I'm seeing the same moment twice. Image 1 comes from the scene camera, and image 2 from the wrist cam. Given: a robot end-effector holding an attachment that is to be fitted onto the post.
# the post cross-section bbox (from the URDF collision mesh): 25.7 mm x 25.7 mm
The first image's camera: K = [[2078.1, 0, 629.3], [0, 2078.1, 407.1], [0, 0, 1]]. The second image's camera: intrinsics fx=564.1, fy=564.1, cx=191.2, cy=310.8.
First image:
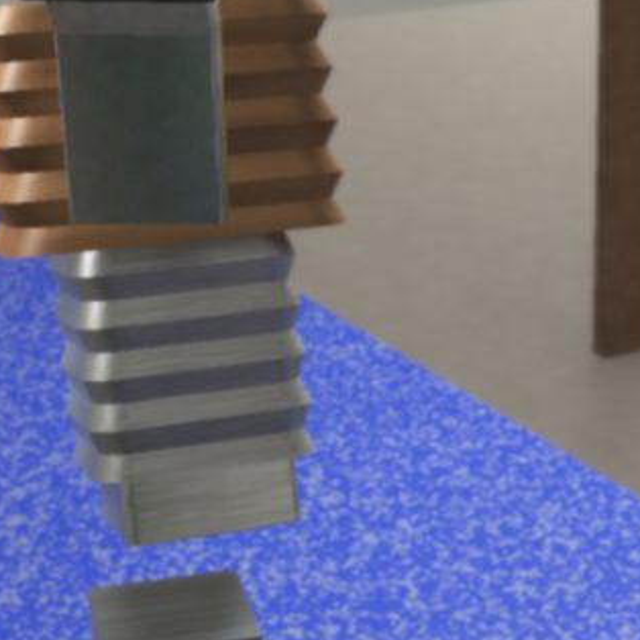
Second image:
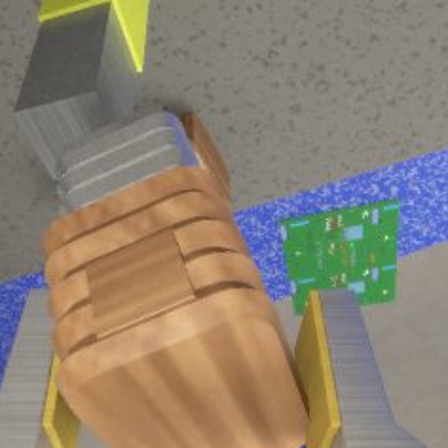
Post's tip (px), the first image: (173, 611)
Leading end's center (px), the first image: (200, 520)
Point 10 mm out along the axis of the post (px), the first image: (169, 559)
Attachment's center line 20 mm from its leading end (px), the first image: (187, 408)
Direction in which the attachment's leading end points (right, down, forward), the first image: [0.08, 0.98, 0.17]
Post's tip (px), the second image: (72, 138)
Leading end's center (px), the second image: (130, 165)
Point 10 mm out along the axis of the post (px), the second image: (68, 159)
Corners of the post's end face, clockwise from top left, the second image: (13, 112), (95, 91), (127, 162), (53, 180)
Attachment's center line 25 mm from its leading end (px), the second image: (146, 216)
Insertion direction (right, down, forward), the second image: [0.00, -0.80, 0.60]
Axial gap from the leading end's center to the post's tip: 9 mm
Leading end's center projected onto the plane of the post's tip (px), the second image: (132, 147)
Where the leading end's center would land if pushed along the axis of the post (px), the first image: (203, 563)

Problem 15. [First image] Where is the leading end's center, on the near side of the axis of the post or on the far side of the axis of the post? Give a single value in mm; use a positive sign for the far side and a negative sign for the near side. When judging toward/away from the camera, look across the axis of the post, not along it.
17

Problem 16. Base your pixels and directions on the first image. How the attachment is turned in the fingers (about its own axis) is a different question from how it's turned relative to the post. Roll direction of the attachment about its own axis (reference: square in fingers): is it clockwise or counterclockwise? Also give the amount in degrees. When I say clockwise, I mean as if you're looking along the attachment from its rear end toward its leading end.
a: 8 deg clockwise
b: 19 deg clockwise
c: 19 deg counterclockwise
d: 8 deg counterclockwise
c

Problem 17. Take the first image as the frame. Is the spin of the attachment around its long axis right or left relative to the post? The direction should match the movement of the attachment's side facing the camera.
Right

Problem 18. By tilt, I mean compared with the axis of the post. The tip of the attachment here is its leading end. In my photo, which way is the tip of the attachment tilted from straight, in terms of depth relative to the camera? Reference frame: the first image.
Toward the camera

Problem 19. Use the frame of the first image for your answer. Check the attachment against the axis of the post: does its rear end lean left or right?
Left

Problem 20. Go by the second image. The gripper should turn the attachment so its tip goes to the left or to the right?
So the tip goes to the right.

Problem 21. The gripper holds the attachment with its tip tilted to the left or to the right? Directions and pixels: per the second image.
The tip is tilted to the left.
